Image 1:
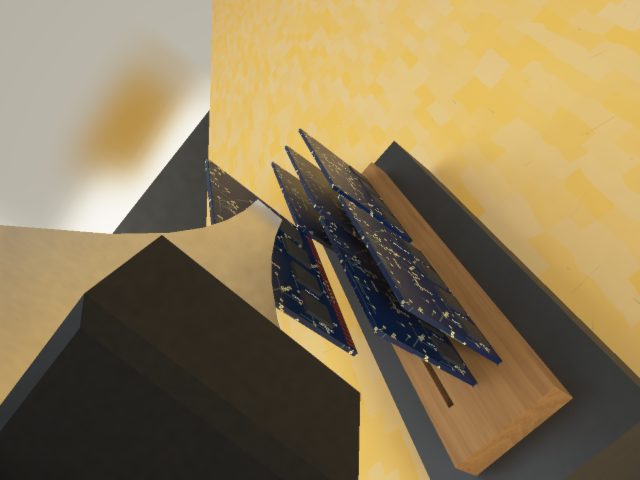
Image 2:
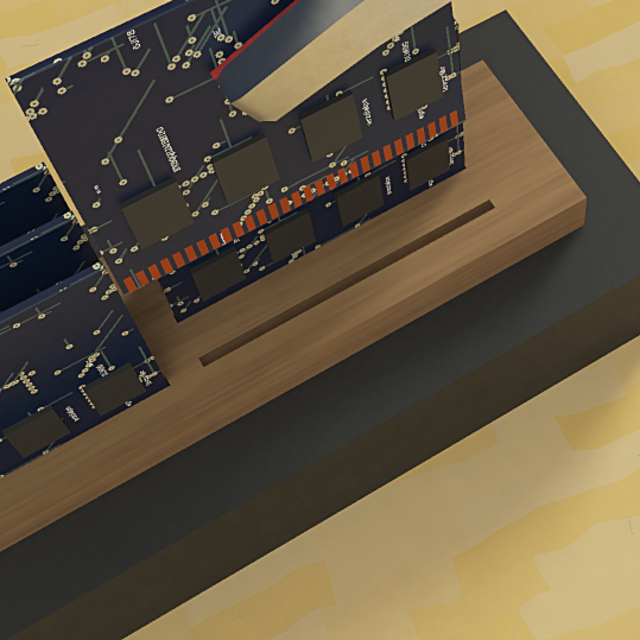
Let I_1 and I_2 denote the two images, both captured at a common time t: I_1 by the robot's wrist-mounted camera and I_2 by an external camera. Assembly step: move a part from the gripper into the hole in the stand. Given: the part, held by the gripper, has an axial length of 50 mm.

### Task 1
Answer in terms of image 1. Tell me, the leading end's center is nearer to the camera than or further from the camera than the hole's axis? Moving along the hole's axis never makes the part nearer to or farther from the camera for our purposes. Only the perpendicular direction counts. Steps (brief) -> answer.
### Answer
Image 1: leading end at [330, 289], hole at [412, 338]
Image 2: leading end at [298, 203], hole at [350, 280]
Let g be the gap along the axis, d the offset away from image 1's camera, and s the offset downward in image 1
s ≈ -0.9 mm
In image 1 it looks 30.3 mm out along the axis: 0.7 g + 0.71 d = 30.3
In image 2 it looks 13.4 mm out along the axis: 0.46 g - 0.6 d - 0.65 s = 13.4
Solving: g = 36.5 mm, d = 6.7 mm
Answer: Further
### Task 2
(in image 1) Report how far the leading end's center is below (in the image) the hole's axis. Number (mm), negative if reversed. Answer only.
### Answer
-0.9
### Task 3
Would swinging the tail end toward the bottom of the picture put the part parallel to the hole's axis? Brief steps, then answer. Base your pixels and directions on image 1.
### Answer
Leading end at [330, 289]
30 mm back along its center line: [263, 241]
If it were straight, that would be at [257, 248]
The difference has a component of 8.7 px toward the top of the picture
At about 3.4 px/mm, that's 8.7 / 3.4 = 2.6 mm
Its tail end leans asin(2.6 / 30) = 5° that way, so its leading end points toward the bottom of the picture
Answer: Yes
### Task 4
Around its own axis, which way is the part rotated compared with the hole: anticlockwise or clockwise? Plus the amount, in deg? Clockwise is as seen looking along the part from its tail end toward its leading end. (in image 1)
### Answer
Clockwise, 1°
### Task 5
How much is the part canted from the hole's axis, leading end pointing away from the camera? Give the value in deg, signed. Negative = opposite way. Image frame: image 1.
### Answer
+2
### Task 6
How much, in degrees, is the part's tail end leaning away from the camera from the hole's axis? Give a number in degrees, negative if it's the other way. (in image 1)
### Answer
-2
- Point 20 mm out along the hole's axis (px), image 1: [374, 317]
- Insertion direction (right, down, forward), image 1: [0.73, 0.45, 0.51]
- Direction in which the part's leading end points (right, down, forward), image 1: [0.67, 0.52, 0.53]
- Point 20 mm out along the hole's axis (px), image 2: [339, 226]
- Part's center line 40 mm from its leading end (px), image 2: [244, 30]
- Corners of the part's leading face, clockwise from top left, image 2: [126, 286], [455, 117], [460, 124], [130, 293]
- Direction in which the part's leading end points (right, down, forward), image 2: [0.05, 0.49, 0.87]
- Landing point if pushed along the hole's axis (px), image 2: [324, 306]
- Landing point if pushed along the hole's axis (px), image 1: [402, 329]
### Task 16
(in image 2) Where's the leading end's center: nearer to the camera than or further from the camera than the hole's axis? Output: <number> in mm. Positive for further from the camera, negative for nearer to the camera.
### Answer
-3.8
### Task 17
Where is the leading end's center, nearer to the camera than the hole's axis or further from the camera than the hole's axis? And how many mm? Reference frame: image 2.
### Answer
Nearer, 3.8 mm
